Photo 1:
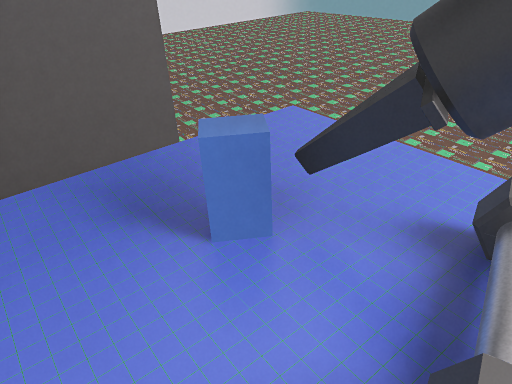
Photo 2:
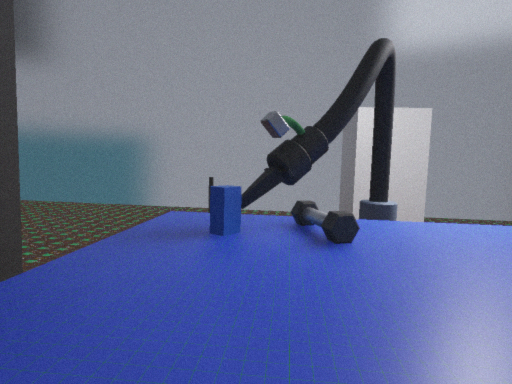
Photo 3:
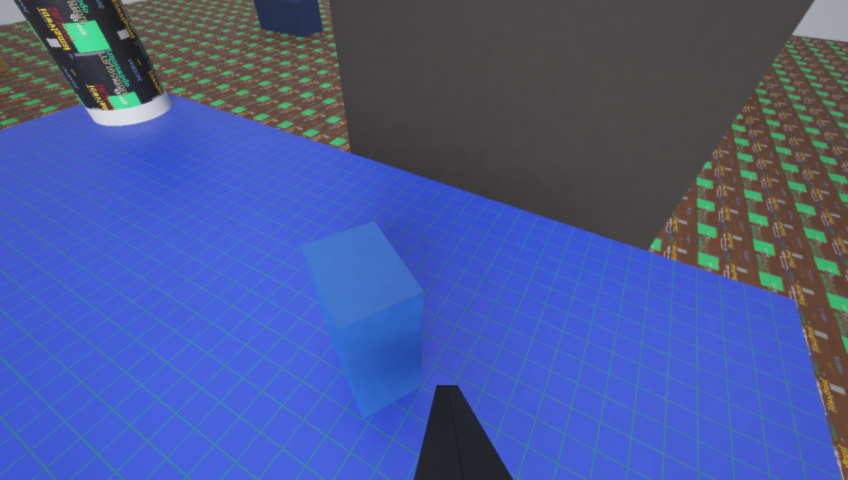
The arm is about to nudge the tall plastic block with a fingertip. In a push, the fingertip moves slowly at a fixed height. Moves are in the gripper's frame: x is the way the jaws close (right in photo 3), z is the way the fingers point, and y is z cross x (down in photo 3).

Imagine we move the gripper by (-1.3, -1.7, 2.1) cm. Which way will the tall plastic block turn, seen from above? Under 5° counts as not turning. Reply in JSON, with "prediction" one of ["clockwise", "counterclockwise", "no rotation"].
{"prediction": "counterclockwise"}

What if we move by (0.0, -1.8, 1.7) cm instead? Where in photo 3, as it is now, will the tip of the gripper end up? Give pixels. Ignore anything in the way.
(443, 338)

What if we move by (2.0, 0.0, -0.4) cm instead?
(509, 414)

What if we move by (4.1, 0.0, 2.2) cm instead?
(543, 376)

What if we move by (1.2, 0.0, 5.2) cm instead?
(462, 345)
